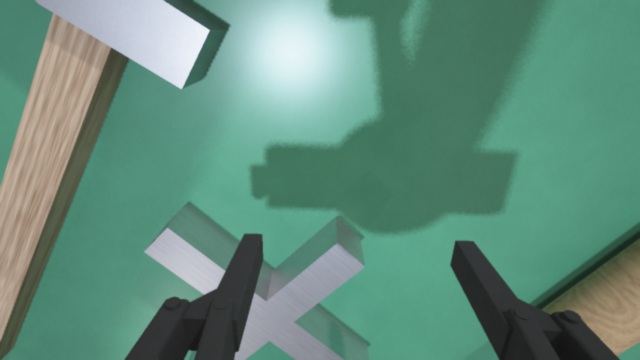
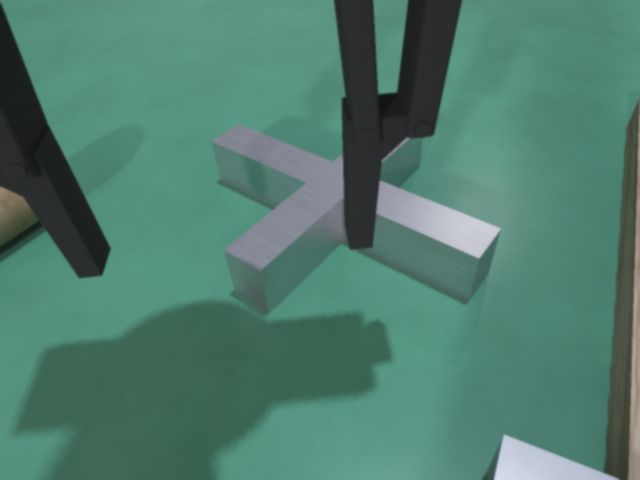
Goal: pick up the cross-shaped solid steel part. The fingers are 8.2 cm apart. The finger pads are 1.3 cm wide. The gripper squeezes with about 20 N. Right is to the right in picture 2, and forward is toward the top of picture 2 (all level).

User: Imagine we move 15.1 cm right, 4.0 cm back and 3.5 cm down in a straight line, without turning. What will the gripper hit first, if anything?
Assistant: Nothing
